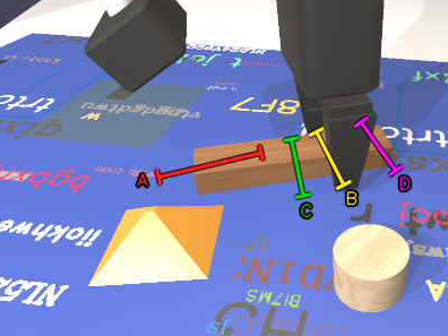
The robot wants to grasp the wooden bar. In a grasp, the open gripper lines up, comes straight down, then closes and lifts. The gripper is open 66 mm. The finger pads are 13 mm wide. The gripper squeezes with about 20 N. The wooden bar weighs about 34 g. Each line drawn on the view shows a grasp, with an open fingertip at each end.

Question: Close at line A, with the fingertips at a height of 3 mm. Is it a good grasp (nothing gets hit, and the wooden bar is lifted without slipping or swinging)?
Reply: No.
